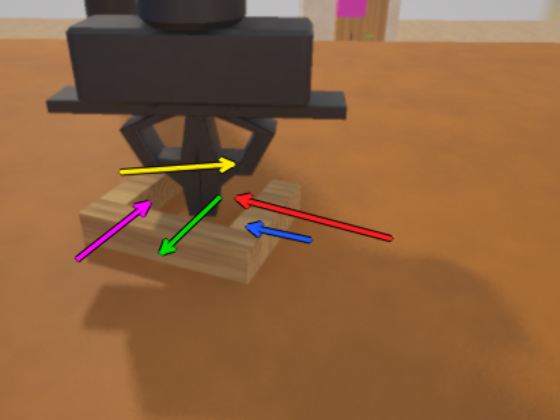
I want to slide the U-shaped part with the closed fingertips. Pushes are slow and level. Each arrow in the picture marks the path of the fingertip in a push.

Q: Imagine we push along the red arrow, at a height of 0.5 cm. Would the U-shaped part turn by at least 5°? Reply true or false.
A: true
